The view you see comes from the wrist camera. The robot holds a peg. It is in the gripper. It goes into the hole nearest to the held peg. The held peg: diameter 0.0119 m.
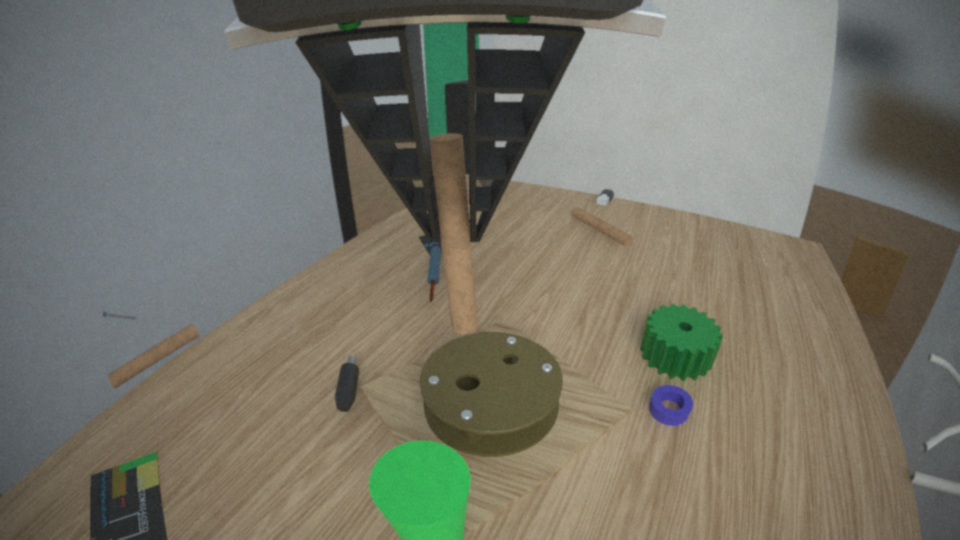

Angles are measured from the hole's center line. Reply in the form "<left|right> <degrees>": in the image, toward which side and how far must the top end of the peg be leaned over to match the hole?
right 2
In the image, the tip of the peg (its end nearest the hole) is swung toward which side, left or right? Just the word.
right
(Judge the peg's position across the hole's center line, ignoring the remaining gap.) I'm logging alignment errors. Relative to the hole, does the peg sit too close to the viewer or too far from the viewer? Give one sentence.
It sits too close to the viewer.
